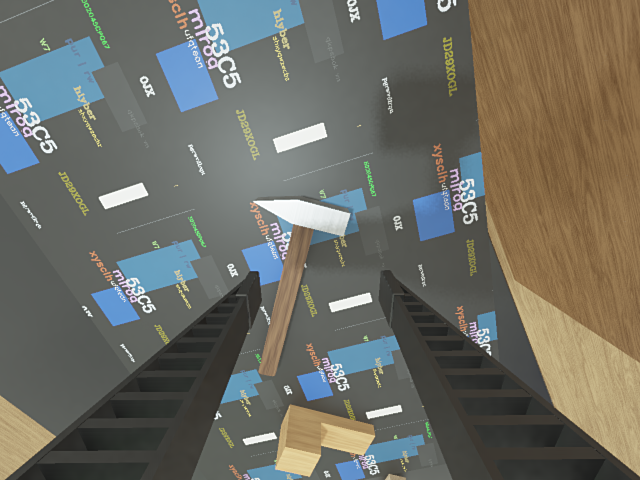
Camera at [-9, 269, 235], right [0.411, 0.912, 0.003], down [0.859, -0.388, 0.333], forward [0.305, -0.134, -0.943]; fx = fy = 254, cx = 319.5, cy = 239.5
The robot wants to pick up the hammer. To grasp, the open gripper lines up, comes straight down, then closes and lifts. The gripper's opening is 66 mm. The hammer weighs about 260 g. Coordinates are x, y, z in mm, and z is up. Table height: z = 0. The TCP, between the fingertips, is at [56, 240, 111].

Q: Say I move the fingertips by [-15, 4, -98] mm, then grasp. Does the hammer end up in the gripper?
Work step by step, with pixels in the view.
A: Open fingertips: [280, 216] and [353, 215]
Their height above the table: 13 mm
Way in: a finger hits the hammer at [272, 207].
Answer: No

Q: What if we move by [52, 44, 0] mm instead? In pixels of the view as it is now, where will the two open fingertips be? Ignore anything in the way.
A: [367, 329] and [477, 328]

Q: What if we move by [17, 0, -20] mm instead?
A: [279, 291] and [381, 291]

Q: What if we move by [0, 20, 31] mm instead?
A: [286, 305] and [438, 304]

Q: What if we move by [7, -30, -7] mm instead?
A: [224, 307] and [333, 306]
